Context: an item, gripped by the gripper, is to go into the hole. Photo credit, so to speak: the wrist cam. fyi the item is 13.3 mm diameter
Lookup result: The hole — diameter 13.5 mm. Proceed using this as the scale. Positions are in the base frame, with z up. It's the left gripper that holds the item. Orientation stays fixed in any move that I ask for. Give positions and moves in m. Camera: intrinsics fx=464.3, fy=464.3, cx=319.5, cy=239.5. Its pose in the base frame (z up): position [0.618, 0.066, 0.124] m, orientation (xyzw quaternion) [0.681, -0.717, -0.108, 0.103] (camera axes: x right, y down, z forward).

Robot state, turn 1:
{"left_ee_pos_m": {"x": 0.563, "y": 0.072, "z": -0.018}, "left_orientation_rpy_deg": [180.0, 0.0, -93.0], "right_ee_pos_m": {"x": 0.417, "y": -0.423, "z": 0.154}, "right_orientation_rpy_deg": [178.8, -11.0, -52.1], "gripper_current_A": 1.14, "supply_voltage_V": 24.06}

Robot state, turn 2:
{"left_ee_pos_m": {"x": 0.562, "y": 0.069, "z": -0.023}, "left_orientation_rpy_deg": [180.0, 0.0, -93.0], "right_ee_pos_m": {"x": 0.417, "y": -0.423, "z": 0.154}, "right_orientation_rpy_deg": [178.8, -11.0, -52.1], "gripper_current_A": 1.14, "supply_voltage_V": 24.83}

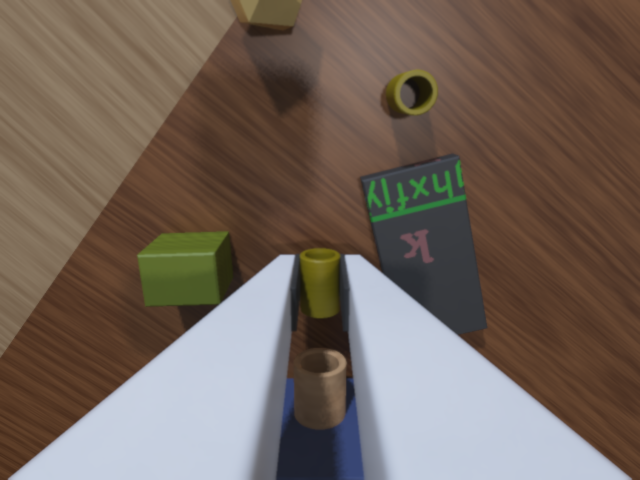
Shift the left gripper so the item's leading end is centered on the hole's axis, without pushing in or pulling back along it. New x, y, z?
{"x": 0.562, "y": 0.069, "z": -0.023}
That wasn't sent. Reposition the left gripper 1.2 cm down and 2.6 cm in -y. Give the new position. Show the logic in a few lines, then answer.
Now at {"x": 0.562, "y": 0.069, "z": -0.023}
Move by {"x": 0.000, "y": -0.026, "z": -0.012}
x: 0.562 + 0.000 = 0.562
y: 0.069 - 0.026 = 0.043
z: -0.023 - 0.012 = -0.035
Final answer: {"x": 0.562, "y": 0.043, "z": -0.035}
